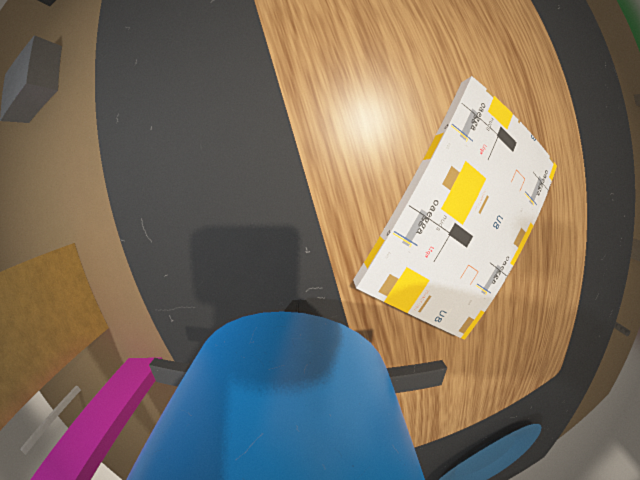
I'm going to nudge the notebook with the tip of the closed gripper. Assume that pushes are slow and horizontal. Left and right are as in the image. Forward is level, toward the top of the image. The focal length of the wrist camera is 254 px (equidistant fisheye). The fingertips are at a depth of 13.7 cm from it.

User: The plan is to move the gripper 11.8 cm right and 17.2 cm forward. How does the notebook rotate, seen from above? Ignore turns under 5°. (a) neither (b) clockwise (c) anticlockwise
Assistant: a

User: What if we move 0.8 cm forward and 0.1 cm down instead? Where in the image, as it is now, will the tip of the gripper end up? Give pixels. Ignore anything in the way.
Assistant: [299, 293]

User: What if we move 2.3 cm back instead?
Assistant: [301, 340]

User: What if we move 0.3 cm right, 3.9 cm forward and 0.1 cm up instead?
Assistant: [304, 239]

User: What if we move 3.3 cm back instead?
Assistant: [301, 353]

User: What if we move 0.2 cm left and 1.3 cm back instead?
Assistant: [297, 327]

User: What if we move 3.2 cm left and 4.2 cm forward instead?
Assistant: [236, 234]
